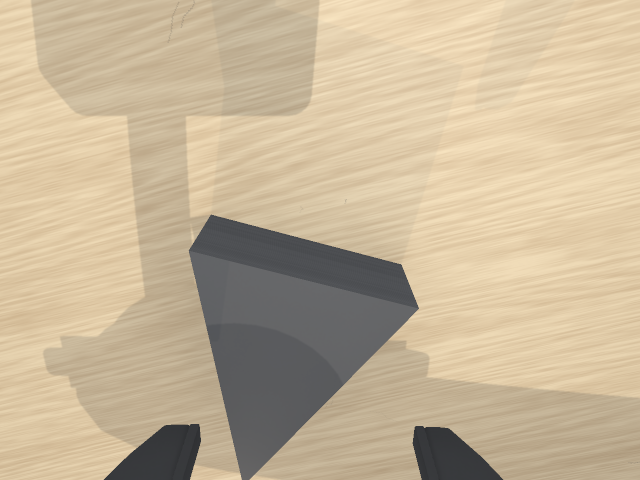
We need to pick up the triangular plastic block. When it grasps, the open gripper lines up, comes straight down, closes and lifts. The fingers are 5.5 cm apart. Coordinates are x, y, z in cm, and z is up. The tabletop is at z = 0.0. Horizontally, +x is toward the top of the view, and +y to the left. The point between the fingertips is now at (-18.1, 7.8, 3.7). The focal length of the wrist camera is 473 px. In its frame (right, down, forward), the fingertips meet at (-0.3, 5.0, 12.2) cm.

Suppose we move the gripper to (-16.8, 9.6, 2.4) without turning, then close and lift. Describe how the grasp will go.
A finger hits the triangular plastic block on the way in.

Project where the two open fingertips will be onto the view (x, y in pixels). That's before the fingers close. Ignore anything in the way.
(138, 359) and (340, 362)
